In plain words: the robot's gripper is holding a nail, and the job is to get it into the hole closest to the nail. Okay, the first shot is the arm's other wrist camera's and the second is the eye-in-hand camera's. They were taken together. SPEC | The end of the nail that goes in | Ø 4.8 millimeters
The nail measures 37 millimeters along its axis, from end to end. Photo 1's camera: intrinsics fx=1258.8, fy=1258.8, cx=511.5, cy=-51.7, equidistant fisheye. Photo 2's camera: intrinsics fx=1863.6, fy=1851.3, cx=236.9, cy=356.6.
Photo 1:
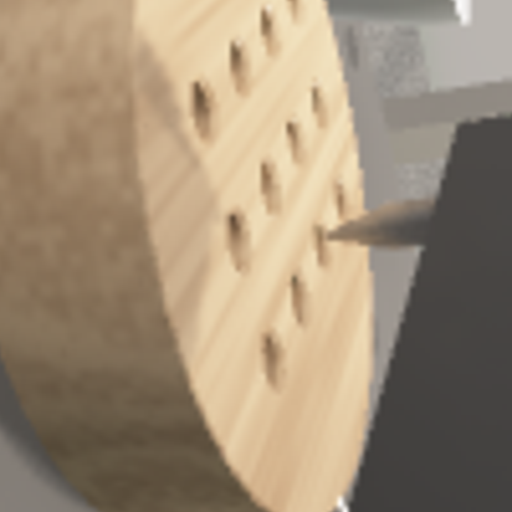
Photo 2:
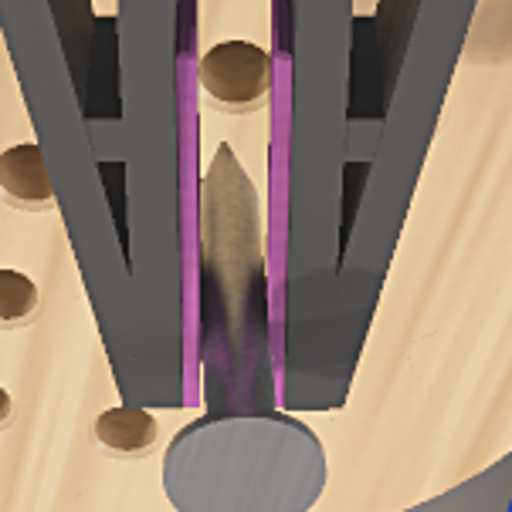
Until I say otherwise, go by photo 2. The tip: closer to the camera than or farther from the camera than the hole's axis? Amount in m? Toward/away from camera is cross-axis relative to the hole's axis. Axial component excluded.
0.000 m

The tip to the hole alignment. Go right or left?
right

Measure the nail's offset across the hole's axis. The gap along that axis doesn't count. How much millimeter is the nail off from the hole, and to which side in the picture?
1 mm to the left

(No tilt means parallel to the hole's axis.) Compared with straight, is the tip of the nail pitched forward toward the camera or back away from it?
The tip is pitched back away from the camera.

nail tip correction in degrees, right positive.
2
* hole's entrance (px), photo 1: [239, 241]
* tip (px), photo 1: [324, 236]
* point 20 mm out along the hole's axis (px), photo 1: [427, 217]
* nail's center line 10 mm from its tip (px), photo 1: [418, 222]
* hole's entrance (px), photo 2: [236, 76]
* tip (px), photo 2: [223, 145]
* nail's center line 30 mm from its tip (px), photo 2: [240, 402]
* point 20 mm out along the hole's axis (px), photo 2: [236, 230]
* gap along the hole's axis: 0.009 m
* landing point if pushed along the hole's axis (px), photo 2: [224, 80]
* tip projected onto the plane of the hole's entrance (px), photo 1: [243, 246]
